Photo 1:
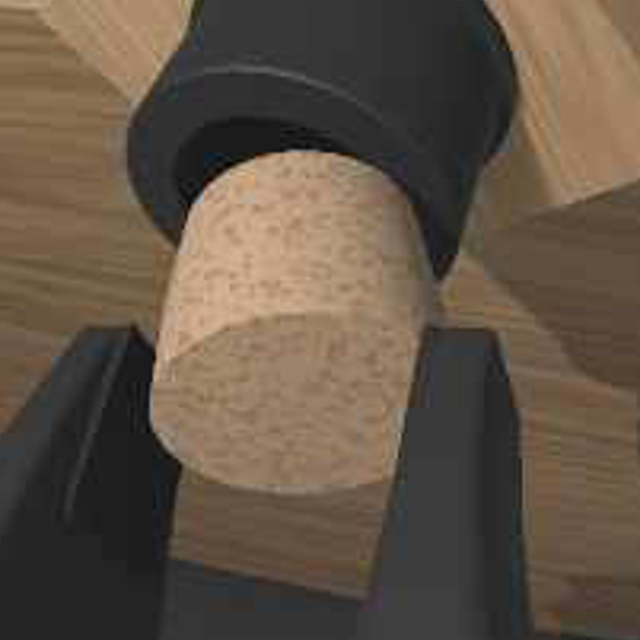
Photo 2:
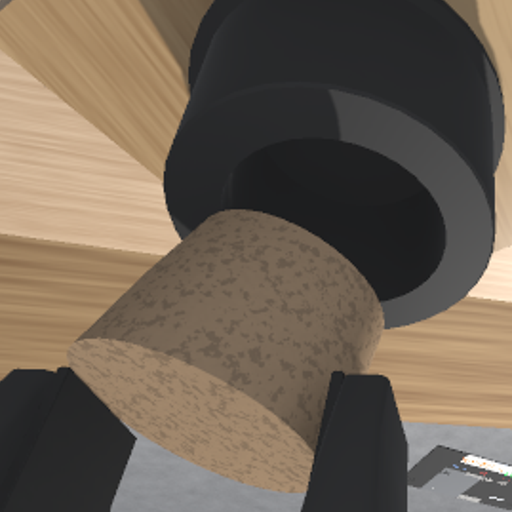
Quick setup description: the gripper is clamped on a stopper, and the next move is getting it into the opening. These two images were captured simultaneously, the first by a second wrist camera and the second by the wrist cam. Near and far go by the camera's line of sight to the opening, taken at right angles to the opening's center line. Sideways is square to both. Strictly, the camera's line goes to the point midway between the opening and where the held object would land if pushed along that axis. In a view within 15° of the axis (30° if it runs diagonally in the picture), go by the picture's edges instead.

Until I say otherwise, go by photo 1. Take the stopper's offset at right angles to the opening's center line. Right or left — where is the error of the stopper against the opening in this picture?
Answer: Right

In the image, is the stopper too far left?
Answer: No

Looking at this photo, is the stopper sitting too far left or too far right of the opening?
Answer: It's sitting too far right.

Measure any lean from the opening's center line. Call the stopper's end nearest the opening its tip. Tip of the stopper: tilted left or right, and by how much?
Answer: Left by 16°

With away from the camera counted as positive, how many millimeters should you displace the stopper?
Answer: 6 mm

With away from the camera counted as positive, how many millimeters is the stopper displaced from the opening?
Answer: -6 mm

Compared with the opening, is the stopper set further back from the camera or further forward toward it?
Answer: Further forward
